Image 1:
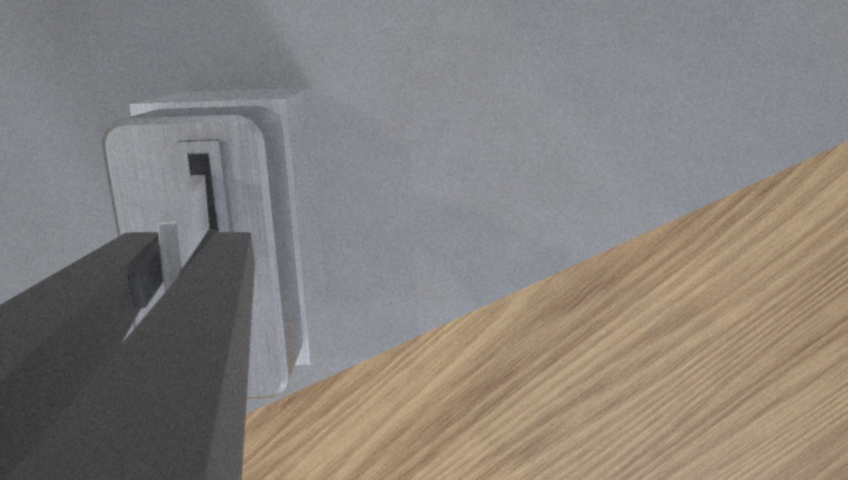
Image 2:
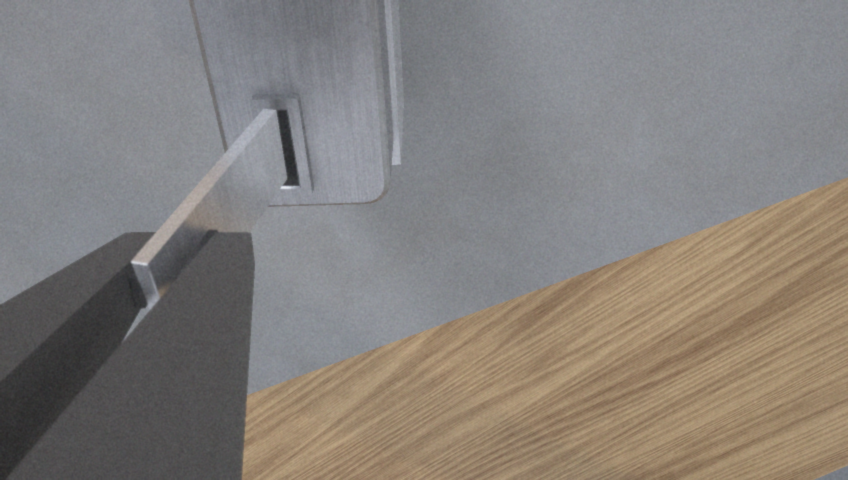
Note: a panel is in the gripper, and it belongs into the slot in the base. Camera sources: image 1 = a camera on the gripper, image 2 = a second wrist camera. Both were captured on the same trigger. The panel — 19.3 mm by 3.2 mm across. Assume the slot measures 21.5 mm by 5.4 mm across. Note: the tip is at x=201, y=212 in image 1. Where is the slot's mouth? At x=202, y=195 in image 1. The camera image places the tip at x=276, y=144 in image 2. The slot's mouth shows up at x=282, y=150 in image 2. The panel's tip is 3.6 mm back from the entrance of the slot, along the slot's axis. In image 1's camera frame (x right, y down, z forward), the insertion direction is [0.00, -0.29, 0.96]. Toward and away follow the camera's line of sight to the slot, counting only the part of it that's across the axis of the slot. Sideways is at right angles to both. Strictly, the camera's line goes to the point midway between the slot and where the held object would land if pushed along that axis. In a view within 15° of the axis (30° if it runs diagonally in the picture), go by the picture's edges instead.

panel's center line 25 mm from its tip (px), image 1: x=191, y=234
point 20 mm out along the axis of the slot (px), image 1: x=175, y=214
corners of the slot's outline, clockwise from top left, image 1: x=186, y=154, x=207, y=153, x=218, y=234, x=197, y=235
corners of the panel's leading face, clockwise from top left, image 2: x=263, y=108, x=276, y=109, x=287, y=178, x=275, y=176
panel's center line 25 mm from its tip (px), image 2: x=230, y=203
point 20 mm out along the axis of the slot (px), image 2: x=267, y=193
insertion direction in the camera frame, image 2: [0.00, -0.59, 0.81]
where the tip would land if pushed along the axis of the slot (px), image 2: x=278, y=137
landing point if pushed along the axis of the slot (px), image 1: x=205, y=208

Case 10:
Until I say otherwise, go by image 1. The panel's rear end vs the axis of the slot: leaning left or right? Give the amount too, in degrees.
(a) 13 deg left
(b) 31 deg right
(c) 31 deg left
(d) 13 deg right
d

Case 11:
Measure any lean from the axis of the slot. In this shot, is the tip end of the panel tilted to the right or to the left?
It's tilted to the left.

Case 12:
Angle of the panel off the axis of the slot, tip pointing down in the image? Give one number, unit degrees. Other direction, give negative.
3

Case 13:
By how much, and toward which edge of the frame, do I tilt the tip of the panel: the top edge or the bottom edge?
3° toward the top edge

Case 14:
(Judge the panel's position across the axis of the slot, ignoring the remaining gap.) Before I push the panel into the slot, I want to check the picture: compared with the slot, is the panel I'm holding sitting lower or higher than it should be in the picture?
lower

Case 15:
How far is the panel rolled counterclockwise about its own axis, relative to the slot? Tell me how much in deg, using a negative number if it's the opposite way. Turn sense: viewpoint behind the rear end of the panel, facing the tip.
-2

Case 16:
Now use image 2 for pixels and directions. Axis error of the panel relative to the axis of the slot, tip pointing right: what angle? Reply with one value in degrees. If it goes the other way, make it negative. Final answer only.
11

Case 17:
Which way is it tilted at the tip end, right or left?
right
